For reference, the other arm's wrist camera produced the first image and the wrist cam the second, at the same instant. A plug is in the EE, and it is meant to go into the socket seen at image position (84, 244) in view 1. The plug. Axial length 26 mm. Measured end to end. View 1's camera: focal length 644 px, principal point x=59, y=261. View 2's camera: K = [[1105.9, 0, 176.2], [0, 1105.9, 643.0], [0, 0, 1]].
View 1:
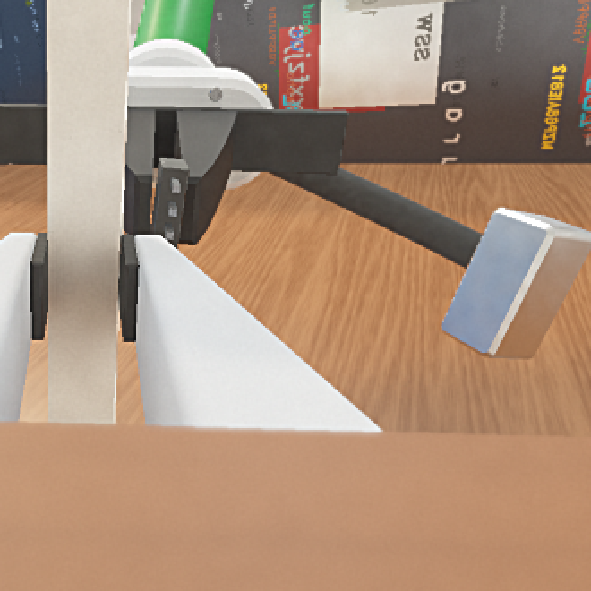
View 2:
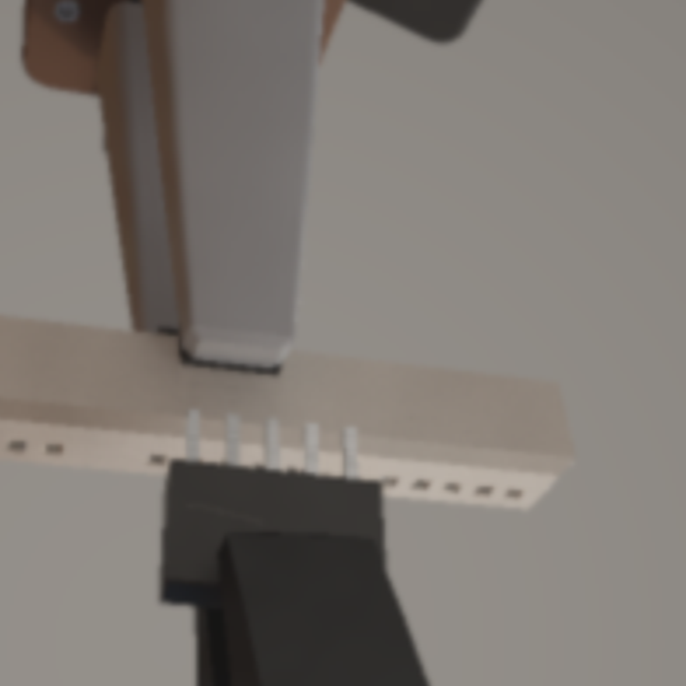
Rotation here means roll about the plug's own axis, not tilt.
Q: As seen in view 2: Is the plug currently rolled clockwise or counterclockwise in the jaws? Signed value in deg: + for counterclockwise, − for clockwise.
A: +4
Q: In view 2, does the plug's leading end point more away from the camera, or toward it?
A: Away
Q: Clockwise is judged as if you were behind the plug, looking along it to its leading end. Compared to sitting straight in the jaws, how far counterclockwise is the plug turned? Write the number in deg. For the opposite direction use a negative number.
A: +4
